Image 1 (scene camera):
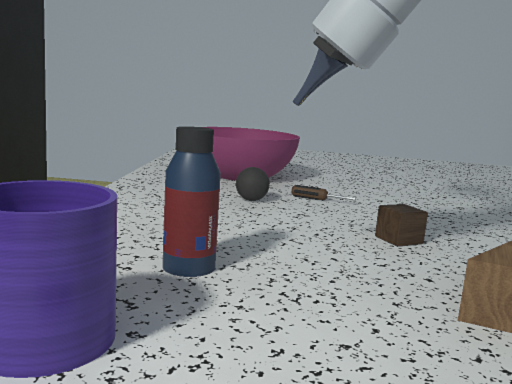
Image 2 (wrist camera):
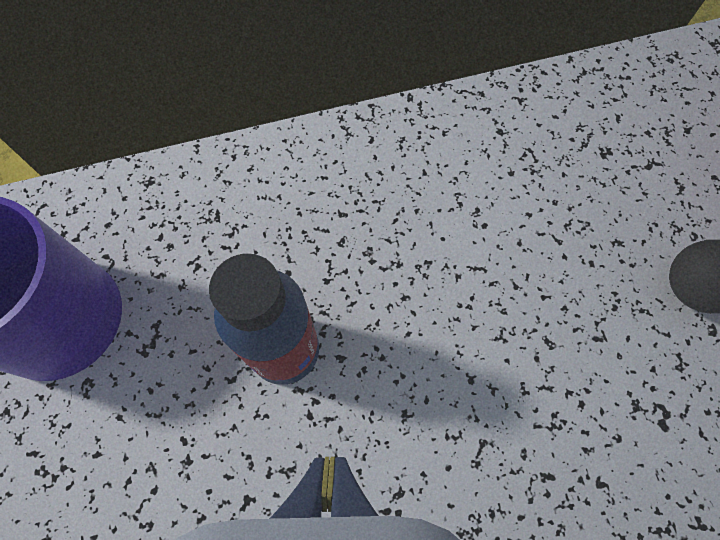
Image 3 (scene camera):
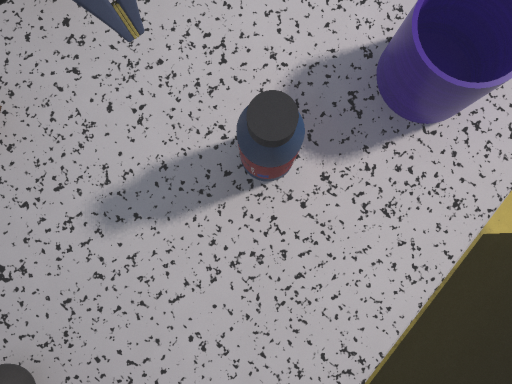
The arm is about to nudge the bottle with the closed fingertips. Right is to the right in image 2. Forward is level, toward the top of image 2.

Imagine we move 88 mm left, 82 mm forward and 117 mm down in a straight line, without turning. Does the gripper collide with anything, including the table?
Yes
